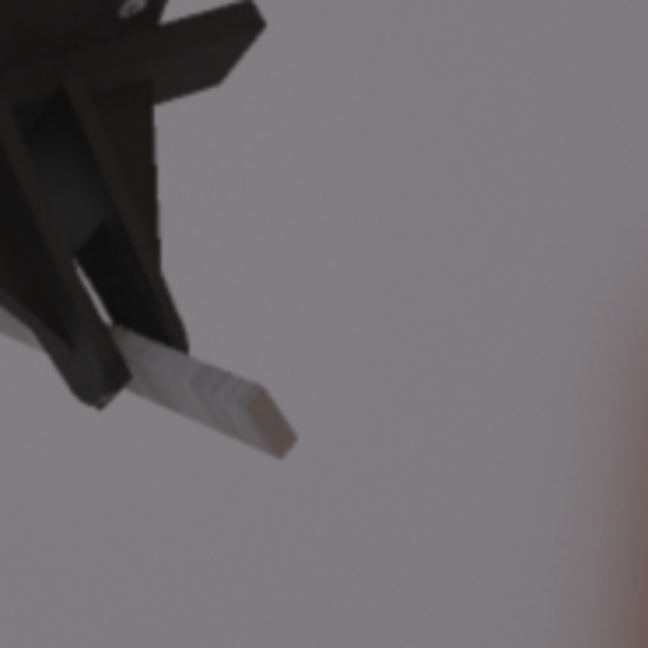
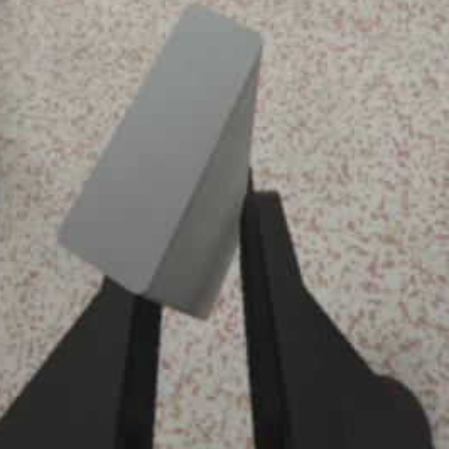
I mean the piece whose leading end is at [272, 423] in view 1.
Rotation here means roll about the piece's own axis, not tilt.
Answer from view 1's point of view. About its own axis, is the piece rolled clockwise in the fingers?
no
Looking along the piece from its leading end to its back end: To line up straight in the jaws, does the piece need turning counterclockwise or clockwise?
clockwise
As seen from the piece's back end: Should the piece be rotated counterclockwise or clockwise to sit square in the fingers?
counterclockwise
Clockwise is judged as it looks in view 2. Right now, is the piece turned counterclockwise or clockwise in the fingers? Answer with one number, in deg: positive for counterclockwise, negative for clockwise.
-28
